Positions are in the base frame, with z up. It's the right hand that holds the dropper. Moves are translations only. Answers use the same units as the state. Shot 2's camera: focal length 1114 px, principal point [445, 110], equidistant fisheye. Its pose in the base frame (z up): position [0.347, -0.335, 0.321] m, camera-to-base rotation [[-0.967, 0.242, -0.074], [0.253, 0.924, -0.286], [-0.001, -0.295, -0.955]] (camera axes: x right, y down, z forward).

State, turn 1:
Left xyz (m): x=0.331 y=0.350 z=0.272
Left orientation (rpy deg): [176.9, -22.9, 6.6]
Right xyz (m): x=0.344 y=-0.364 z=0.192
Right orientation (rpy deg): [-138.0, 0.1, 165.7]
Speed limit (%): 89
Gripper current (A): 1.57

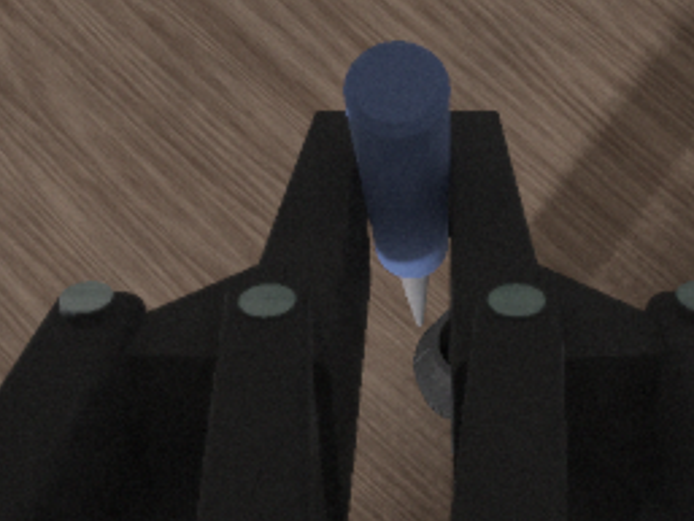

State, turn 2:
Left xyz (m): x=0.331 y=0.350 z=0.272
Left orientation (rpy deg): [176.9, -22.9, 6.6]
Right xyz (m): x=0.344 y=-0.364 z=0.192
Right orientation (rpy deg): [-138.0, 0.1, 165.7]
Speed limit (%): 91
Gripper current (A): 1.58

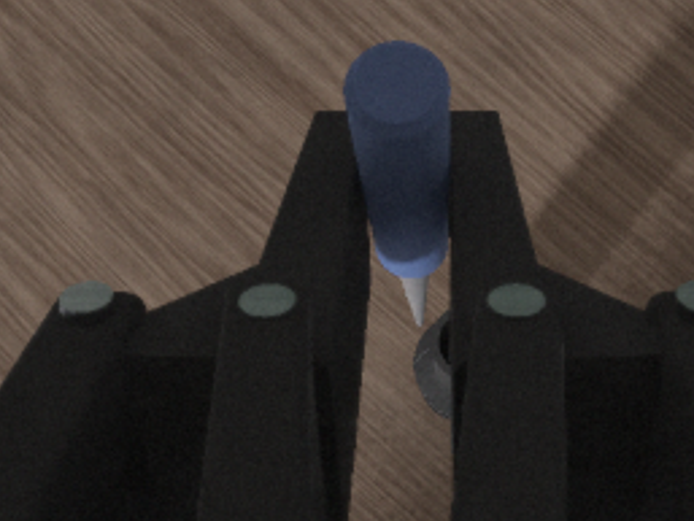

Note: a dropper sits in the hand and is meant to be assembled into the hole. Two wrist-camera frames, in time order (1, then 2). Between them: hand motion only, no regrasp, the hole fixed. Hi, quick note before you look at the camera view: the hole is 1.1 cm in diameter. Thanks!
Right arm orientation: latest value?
[-138.0, 0.1, 165.7]
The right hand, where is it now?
x=0.344 y=-0.364 z=0.192
